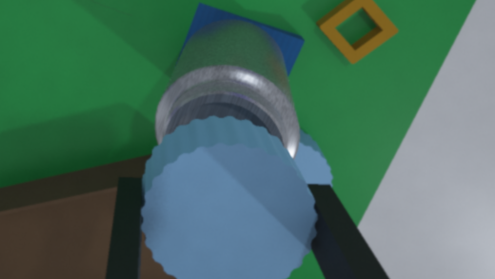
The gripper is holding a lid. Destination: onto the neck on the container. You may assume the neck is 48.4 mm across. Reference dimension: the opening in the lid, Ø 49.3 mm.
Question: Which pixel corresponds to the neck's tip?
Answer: (222, 149)
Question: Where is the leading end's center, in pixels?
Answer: (219, 187)
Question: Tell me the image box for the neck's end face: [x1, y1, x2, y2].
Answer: [164, 93, 284, 201]
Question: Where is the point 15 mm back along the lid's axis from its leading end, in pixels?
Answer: (225, 213)
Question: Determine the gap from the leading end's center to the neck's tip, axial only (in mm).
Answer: 21 mm
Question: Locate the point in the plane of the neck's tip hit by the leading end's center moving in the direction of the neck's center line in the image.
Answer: (222, 157)
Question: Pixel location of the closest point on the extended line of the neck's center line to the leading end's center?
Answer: (219, 177)
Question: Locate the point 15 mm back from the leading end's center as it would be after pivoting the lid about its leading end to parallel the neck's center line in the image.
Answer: (216, 212)
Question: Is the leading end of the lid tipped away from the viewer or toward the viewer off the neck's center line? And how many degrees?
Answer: Away, 0.7°
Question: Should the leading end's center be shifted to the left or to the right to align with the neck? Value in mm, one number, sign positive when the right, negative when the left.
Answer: 0
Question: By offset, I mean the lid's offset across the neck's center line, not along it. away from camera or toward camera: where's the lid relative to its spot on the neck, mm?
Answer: away from camera, 4 mm
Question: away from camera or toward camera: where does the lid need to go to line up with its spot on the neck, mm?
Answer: toward camera, 4 mm
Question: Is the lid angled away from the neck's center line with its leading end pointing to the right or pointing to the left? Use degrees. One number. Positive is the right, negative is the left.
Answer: -10.7
